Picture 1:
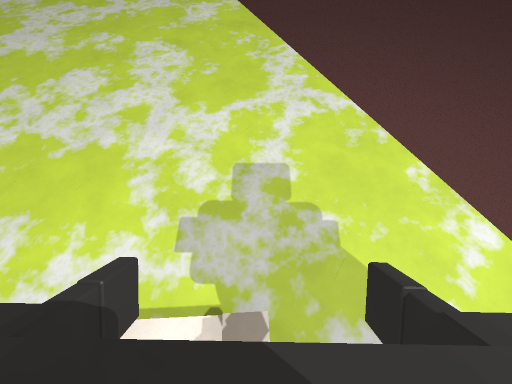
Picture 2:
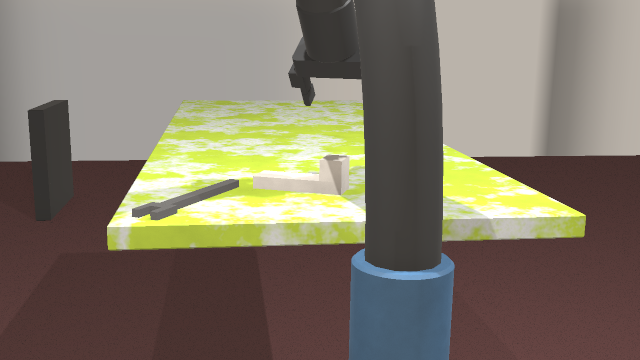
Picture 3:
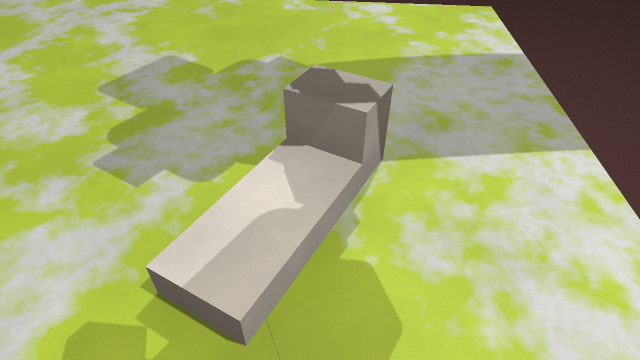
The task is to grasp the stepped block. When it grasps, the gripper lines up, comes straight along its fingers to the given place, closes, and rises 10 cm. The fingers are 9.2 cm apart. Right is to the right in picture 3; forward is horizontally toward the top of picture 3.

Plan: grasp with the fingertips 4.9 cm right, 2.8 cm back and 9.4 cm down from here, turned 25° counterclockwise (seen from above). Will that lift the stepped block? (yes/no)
no
